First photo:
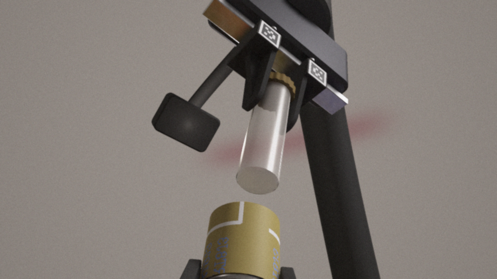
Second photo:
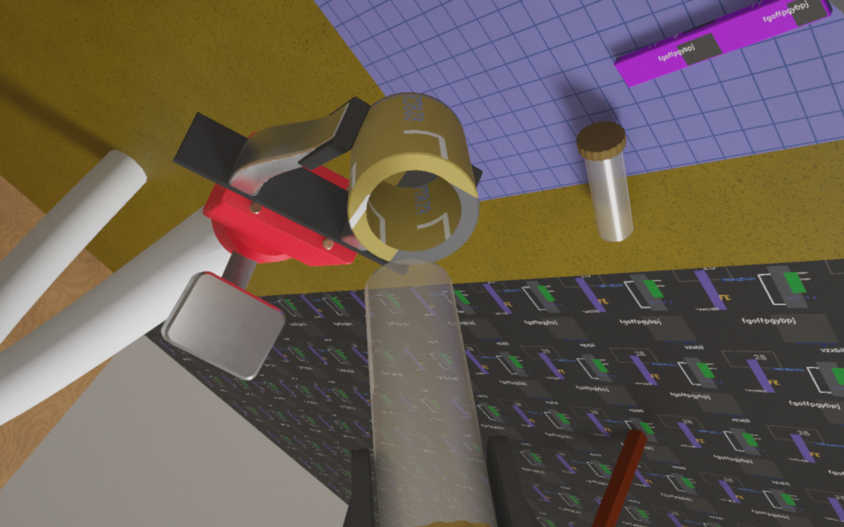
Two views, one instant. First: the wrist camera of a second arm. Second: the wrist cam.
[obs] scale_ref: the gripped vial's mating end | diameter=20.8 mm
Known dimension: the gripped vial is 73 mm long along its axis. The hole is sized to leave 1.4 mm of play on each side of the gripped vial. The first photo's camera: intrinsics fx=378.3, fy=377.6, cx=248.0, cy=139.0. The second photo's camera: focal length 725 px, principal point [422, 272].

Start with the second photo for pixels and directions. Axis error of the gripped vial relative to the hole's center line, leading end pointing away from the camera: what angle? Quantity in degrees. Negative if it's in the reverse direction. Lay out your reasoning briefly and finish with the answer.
Leading end at [408, 288]
50 mm back along its center line: [430, 471]
If it were straight, that would be at [417, 456]
The difference has a component of 17.6 px further from the camera
At about 3.48 px/mm, that's 17.6 / 3.48 = 5.1 mm
Its tail end leans asin(5.1 / 50) = 6° that way, so its leading end points nearer to the camera
Final answer: -6
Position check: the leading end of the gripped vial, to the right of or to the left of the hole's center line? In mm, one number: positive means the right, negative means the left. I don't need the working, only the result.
-2.5
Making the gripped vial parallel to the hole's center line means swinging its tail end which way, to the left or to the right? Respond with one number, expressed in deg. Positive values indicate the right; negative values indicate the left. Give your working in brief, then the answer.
Leading end at [408, 288]
50 mm back along its center line: [430, 471]
If it were straight, that would be at [417, 456]
The difference has a component of 12.3 px to the right
At about 5.42 px/mm, that's 12.3 / 5.42 = 2.3 mm
Its tail end leans asin(2.3 / 50) = 3° that way, so its leading end points to the left
Final answer: -3
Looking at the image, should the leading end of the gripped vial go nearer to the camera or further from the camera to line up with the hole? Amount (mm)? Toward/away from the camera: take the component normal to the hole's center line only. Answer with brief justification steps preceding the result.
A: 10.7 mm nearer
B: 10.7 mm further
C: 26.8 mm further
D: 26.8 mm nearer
The second photo: leading end at [408, 288], hole at [413, 212]
The first photo: leading end at [256, 182], hole at [244, 222]
Let g be the gap along the axis, d the offset away from the second photo's camera, and s the offset to the right in the second photo
s ≈ -2.5 mm
In the second photo it looks 17.8 mm out along the axis: 0.53 g + 0.85 d + 0.01 s = 17.8
In the first photo it looks 19.3 mm out along the axis: 0.82 g + 0.46 d - 0.34 s = 19.3
Solving: g = 16.5 mm, d = 10.7 mm
Final answer: A
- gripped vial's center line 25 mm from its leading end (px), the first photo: [263, 145]
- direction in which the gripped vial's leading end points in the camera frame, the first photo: [-0.16, 0.70, -0.69]
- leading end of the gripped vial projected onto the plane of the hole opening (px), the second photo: [406, 248]
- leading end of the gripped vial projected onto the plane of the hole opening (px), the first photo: [255, 210]
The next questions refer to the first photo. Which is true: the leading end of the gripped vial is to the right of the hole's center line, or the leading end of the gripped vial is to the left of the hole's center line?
right
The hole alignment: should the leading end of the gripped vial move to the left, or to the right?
left
